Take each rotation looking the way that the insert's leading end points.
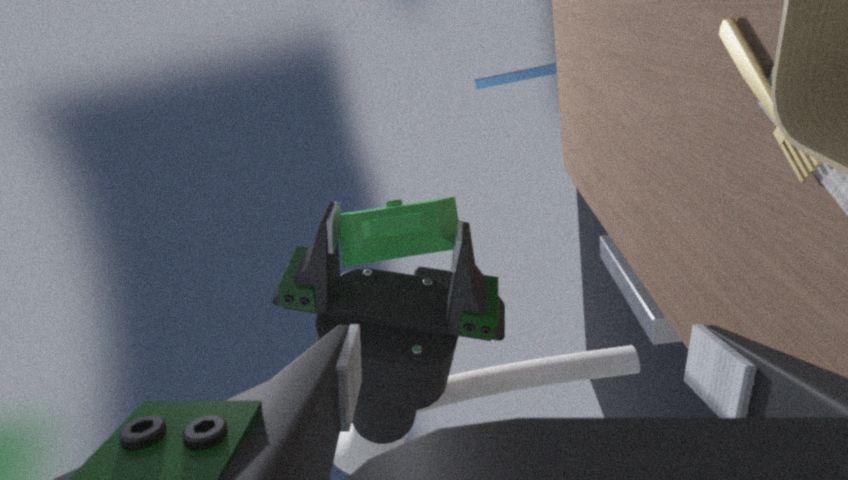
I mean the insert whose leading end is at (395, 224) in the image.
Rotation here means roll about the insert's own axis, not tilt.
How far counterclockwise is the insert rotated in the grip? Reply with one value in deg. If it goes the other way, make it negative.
-18
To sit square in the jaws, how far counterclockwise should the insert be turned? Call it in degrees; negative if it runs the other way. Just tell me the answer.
18
